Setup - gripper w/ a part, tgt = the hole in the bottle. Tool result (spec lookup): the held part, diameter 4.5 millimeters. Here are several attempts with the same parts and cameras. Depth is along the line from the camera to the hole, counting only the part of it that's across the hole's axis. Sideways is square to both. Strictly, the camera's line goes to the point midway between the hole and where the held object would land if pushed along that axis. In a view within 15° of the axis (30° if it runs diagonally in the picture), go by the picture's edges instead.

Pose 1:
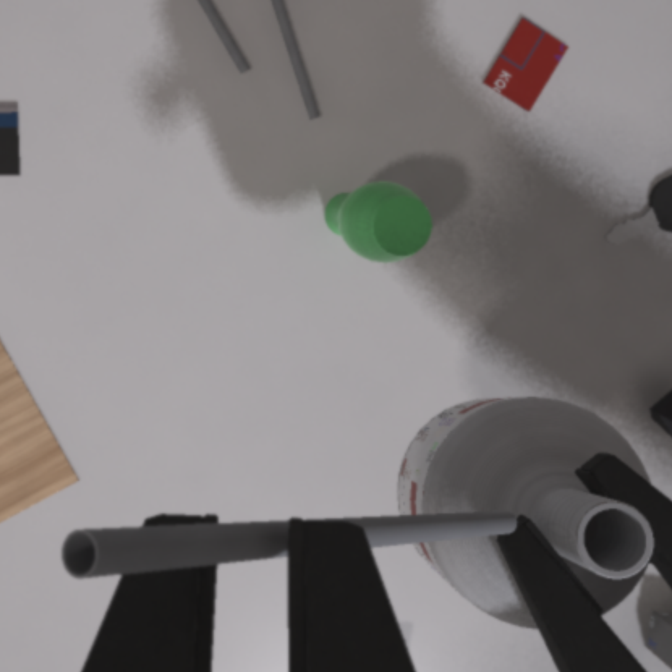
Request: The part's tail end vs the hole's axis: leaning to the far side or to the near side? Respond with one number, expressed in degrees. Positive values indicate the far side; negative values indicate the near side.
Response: -30.0

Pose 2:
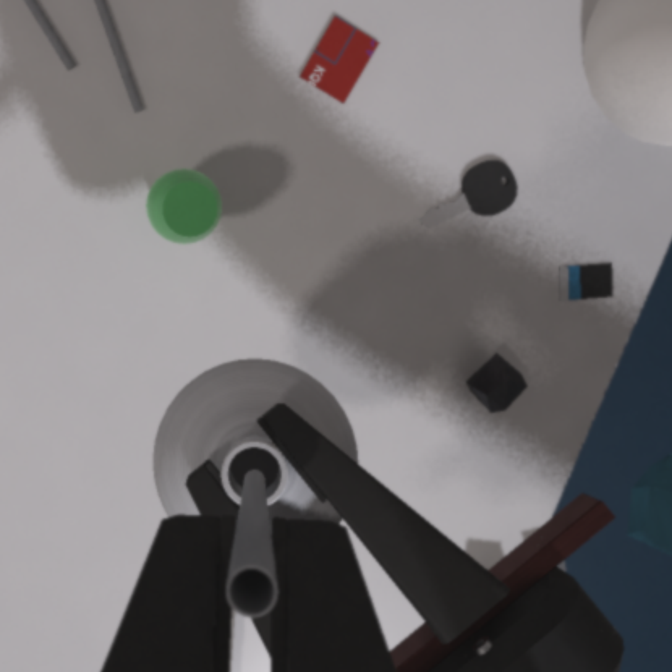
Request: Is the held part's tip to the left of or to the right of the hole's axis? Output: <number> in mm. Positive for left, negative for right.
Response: 0.0
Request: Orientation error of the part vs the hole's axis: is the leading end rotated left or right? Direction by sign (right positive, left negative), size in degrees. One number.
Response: 0.0
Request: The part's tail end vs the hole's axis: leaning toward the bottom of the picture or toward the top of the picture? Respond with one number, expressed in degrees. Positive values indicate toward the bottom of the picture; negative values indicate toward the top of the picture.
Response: 0.0

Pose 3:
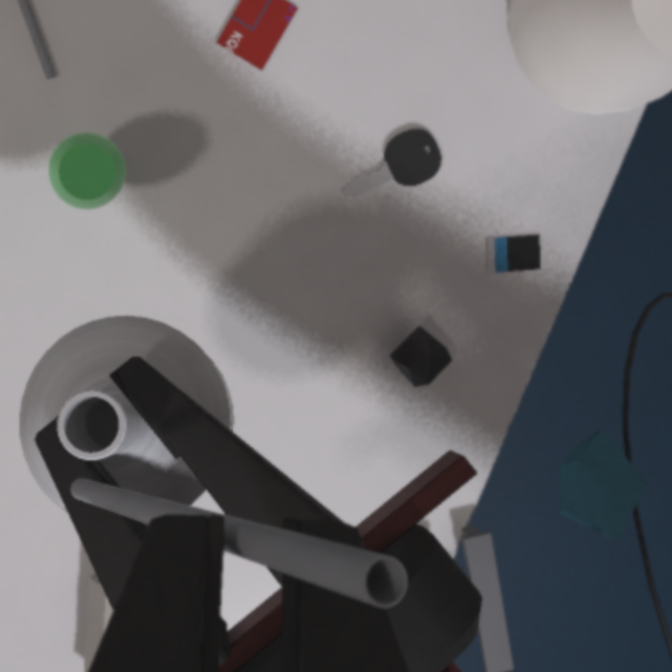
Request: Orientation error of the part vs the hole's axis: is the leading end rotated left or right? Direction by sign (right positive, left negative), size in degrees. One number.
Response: -21.9
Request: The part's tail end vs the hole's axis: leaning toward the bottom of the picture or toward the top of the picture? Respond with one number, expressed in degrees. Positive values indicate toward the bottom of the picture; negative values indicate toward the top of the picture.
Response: -0.9
